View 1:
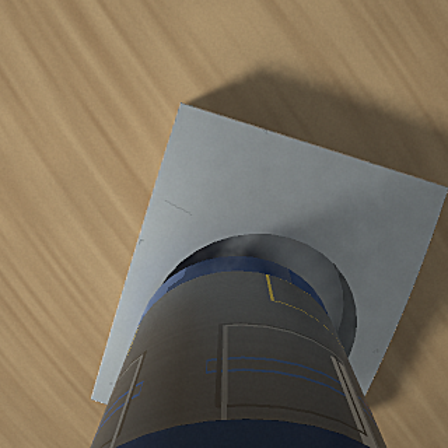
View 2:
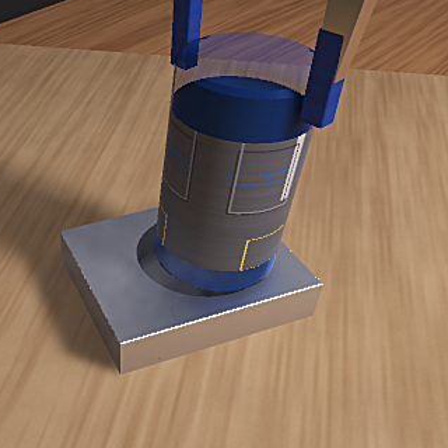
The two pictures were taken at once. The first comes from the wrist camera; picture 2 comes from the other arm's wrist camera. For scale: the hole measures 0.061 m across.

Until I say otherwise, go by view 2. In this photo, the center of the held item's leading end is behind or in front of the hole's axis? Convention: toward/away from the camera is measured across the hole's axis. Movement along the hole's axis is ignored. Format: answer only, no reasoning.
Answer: In front
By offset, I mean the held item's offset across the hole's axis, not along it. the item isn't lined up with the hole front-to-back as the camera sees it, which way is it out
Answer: forward, toward the camera
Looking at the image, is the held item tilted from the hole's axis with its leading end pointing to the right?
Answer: No
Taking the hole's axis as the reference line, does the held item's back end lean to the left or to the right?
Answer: Right
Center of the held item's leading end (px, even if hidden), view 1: x=235, y=341
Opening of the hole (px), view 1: x=254, y=333
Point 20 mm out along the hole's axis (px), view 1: x=261, y=367
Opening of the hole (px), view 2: x=201, y=252
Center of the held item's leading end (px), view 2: x=212, y=254
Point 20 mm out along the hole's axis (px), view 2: x=205, y=217
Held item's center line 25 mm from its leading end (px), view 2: x=221, y=209
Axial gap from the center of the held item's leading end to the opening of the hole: 1 mm
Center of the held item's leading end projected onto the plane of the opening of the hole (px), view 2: x=212, y=256
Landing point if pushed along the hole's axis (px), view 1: x=234, y=339
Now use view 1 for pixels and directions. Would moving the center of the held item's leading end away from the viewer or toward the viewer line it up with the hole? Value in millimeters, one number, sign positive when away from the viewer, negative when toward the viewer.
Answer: -1
